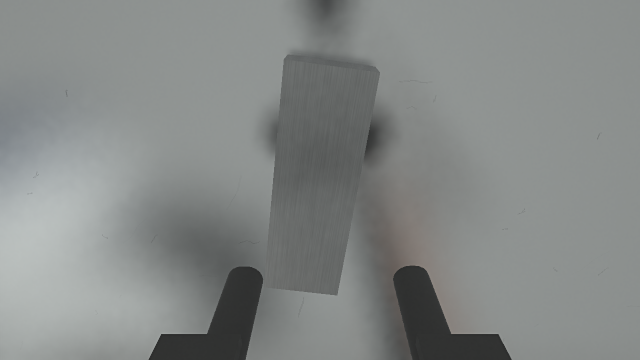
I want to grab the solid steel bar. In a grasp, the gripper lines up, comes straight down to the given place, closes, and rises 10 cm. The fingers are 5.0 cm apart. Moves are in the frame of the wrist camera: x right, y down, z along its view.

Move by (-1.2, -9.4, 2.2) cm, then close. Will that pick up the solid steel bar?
No
